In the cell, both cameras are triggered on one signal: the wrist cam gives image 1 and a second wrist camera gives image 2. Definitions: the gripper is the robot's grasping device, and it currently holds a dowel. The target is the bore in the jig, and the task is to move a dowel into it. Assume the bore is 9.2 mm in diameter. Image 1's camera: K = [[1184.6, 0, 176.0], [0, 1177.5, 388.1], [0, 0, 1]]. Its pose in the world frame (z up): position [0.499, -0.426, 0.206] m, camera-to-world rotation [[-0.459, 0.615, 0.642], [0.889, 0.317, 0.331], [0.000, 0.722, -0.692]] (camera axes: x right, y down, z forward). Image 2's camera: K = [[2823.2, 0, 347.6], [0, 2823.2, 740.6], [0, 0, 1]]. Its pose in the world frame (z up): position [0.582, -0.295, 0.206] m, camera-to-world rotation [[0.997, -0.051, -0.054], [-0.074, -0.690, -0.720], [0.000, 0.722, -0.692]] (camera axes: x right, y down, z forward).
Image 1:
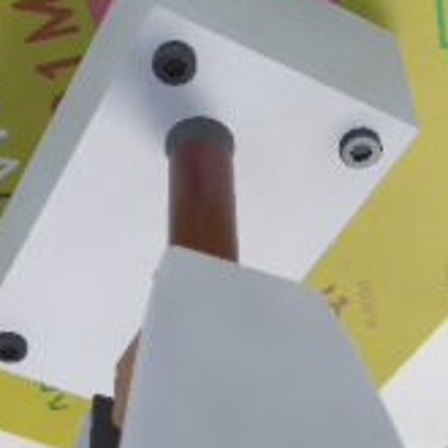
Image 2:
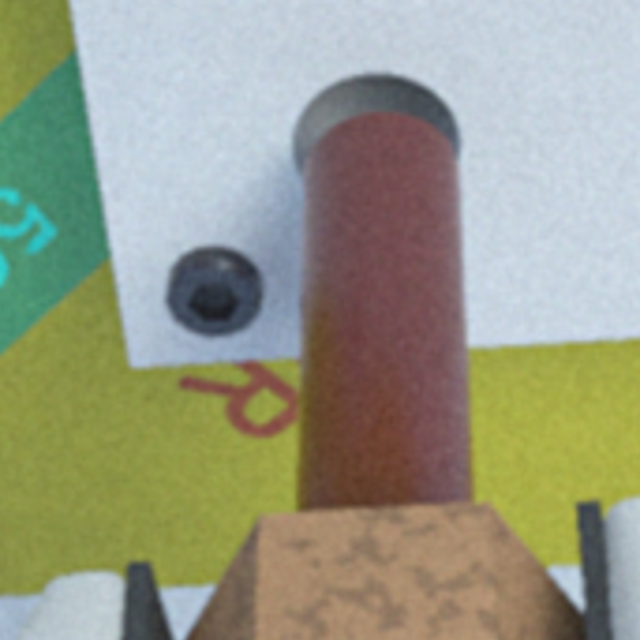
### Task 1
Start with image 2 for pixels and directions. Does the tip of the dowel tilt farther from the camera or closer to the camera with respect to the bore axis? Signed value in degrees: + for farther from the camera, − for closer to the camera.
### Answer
0
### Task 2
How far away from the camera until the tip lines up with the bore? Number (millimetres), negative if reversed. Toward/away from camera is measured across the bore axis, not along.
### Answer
0.3
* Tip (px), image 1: (200, 164)
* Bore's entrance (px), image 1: (199, 146)
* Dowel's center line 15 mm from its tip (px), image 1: (202, 238)
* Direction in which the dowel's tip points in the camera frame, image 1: [0.00, -0.72, 0.69]
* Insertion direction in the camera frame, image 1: [0.00, -0.72, 0.69]
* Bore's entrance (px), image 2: (376, 146)
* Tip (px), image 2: (381, 178)
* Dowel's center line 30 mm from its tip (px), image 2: (386, 560)
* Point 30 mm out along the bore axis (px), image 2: (381, 515)
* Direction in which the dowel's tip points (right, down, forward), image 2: [0.00, -0.72, 0.69]
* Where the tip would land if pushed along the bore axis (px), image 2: (381, 141)
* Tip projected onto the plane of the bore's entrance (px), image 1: (200, 149)
